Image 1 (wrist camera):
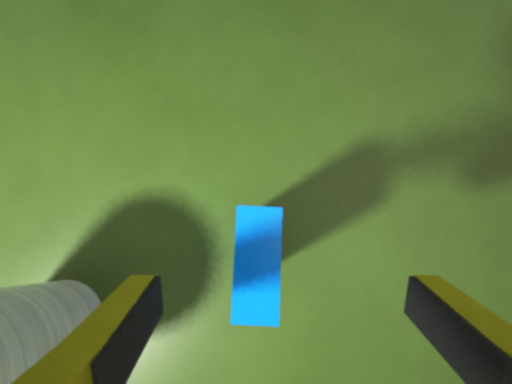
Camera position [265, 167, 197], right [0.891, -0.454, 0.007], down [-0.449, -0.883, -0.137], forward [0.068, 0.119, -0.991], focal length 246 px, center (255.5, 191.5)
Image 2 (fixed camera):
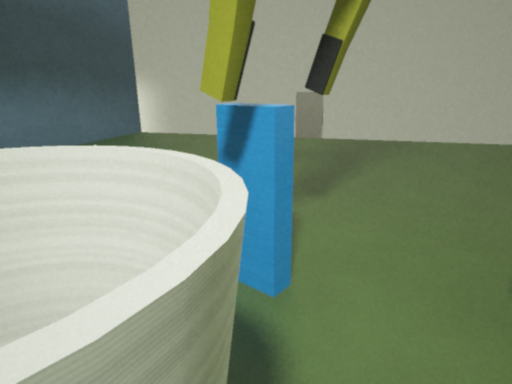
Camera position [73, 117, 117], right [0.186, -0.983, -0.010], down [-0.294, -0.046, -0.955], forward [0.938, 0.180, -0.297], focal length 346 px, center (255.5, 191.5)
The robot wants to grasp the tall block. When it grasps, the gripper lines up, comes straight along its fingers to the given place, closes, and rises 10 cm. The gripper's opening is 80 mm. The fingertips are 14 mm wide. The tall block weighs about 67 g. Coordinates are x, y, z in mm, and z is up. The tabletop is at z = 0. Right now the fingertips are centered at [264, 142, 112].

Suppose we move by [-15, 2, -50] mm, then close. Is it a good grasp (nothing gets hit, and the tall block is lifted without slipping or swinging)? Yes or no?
Yes

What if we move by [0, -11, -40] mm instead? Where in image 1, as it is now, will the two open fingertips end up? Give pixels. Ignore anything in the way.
[202, 291] and [366, 291]

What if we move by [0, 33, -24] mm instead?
[152, 209] and [333, 209]
